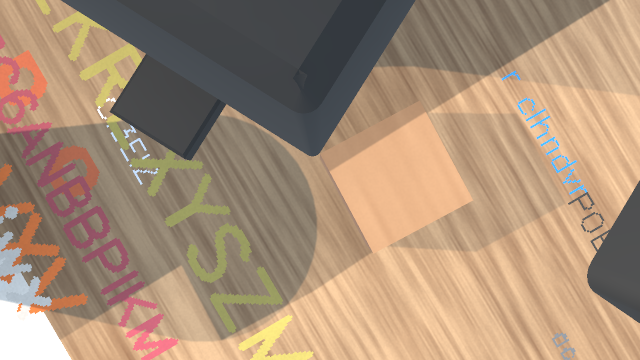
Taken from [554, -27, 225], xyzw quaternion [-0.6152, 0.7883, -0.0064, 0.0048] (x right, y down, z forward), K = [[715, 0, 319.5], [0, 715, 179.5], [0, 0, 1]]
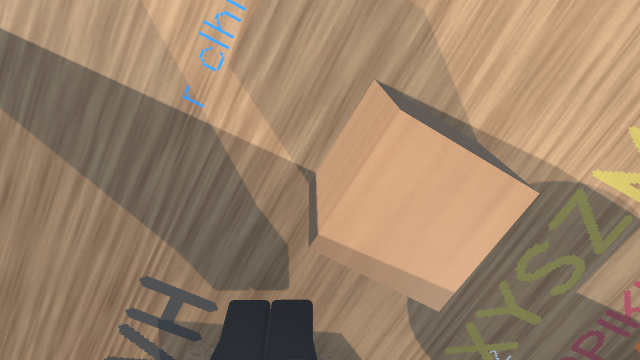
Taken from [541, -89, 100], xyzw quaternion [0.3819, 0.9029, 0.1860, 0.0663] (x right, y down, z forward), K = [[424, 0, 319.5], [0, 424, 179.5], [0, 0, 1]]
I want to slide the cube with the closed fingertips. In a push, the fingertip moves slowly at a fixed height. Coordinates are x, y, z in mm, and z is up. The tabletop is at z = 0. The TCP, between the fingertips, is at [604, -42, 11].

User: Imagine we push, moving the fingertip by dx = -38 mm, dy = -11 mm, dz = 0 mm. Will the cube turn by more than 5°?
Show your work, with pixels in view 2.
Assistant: The push goes from [271, 322] to [344, 203].
In view 2, it goes mostly up.
The center of mass is at [404, 187]. Projected to the push's height, it's at [400, 180].
The push's line passes left of the center of mass.
Pushing up, left of the center of mass, turns it clockwise.
Answer: Yes
